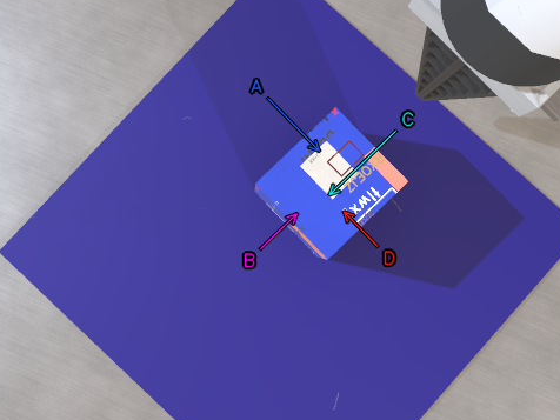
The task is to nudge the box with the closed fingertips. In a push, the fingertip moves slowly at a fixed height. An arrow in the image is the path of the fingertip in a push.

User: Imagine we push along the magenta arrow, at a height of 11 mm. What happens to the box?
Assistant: It slides along with almost no turn.
